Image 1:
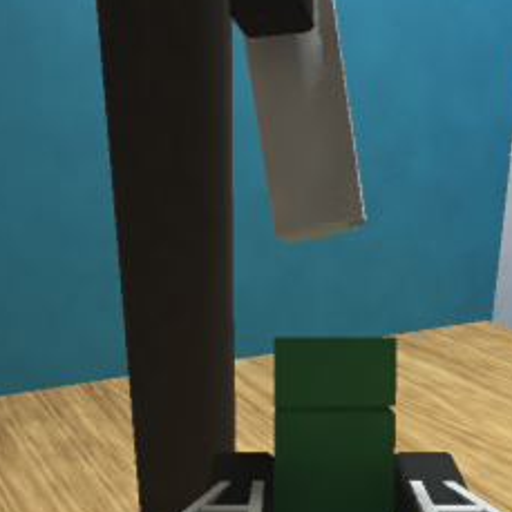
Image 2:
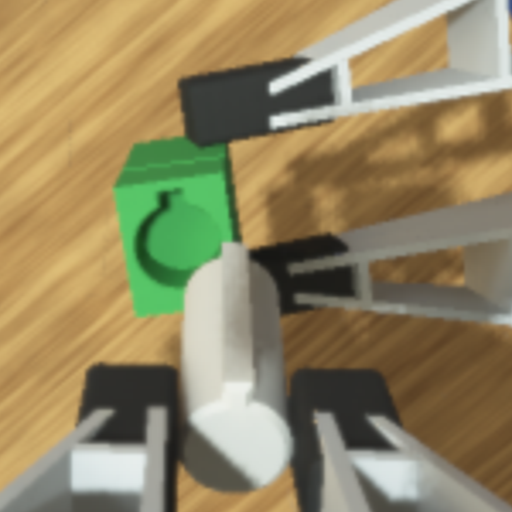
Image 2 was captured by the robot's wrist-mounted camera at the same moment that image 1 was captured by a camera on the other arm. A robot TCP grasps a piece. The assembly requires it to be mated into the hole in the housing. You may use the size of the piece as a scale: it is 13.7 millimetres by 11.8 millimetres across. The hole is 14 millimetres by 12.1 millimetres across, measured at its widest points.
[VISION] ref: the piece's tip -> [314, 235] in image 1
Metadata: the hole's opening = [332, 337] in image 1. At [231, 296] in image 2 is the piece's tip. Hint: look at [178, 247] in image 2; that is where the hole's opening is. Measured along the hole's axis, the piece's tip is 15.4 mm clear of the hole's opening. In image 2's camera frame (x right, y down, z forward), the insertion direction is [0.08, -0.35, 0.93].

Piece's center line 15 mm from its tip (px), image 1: [299, 132]
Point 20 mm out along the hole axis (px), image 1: [333, 211]
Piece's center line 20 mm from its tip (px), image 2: [232, 376]
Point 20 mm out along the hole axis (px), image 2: [169, 290]
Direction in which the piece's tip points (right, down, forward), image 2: [0.05, -0.50, 0.87]
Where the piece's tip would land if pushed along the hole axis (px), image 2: [232, 262]
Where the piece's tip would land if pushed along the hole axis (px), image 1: [314, 337]
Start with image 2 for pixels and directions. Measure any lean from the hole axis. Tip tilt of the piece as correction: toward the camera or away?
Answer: As correction, the tip should be tilted 9° away from the camera.
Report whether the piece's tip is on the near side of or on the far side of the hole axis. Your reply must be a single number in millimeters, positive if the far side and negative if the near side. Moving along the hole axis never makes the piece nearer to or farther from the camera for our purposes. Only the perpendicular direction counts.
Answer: 1.3
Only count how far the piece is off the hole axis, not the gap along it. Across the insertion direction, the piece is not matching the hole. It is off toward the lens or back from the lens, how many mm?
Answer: Back from the lens, 1.3 mm.
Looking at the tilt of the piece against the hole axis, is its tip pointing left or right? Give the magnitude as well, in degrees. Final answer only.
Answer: 3° left
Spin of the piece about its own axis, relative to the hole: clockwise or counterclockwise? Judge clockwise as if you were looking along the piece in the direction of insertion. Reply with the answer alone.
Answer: Clockwise
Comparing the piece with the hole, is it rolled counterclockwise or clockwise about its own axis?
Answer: Clockwise
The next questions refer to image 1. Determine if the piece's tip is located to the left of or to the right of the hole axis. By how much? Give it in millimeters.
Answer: 3.0 mm left
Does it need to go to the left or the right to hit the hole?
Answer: right
